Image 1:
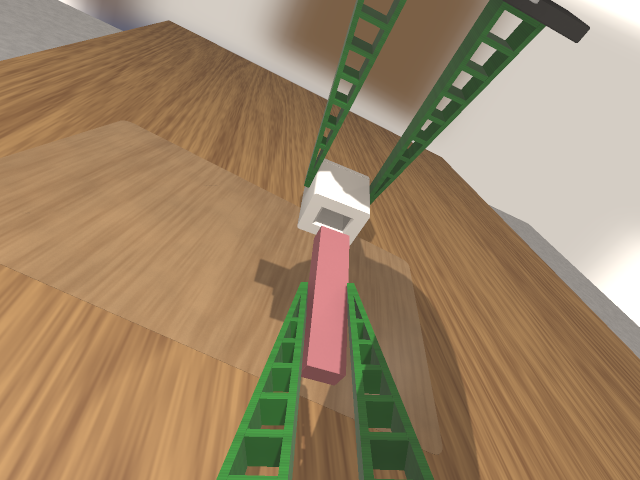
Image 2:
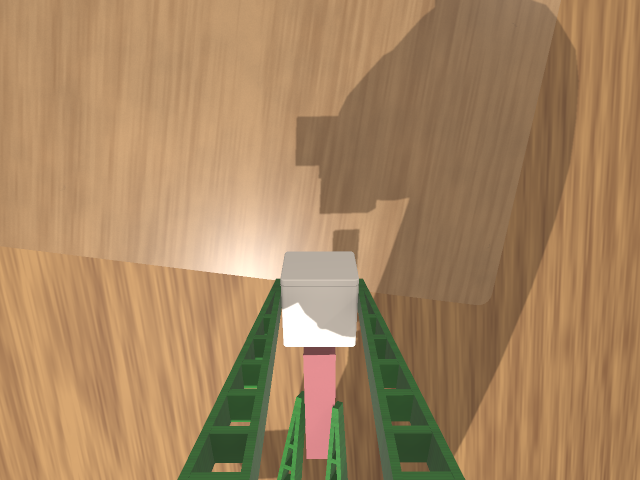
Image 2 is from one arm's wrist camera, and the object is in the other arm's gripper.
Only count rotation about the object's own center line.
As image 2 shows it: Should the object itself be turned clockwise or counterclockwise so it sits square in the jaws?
Clockwise
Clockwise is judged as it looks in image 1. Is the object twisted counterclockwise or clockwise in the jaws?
Clockwise
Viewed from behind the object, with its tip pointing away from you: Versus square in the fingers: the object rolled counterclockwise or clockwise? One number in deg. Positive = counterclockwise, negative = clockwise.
-23
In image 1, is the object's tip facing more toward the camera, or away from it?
Away
